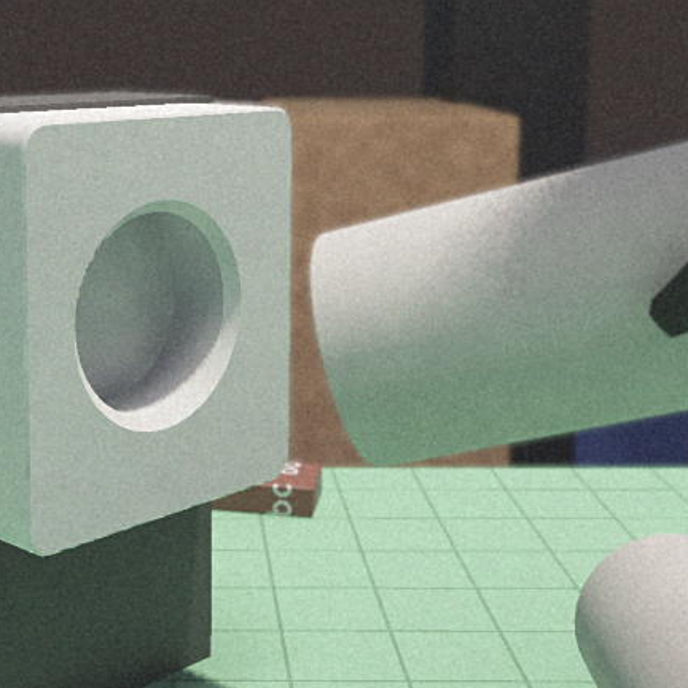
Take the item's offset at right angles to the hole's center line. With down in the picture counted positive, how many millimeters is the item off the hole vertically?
-0.7 mm

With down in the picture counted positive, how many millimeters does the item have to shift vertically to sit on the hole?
0.7 mm

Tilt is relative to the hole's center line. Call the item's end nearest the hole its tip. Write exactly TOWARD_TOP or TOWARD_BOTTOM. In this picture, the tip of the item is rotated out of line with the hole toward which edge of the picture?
TOWARD_BOTTOM

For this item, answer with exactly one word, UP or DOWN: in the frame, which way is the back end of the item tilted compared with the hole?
UP

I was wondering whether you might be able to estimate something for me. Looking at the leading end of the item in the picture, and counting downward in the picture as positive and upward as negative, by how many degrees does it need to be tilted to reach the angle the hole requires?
-23°

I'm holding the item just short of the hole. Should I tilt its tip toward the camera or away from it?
Away from the camera.

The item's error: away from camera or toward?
Toward the camera.
